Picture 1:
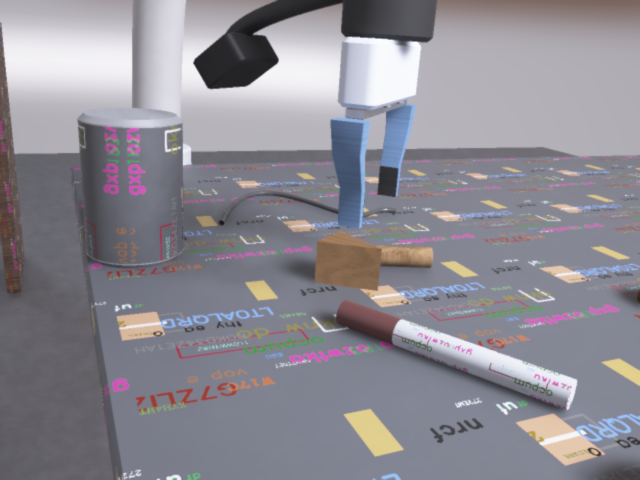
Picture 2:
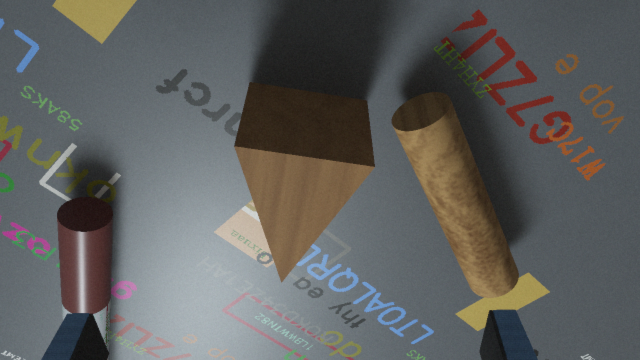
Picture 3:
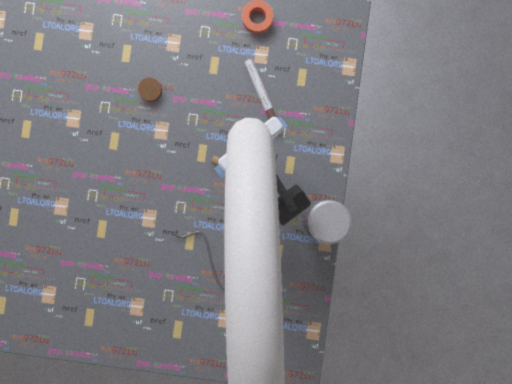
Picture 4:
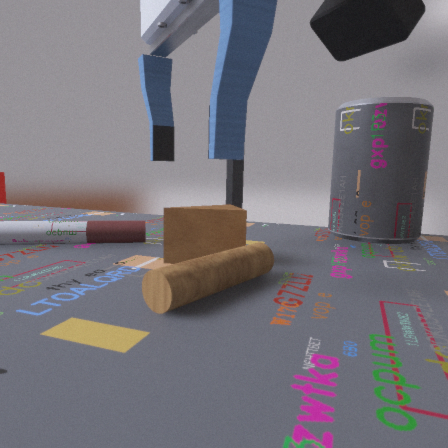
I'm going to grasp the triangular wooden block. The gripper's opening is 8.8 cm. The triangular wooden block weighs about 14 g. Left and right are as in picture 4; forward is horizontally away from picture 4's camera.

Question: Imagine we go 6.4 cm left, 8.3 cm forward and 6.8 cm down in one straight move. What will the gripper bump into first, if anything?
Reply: The triangular wooden block
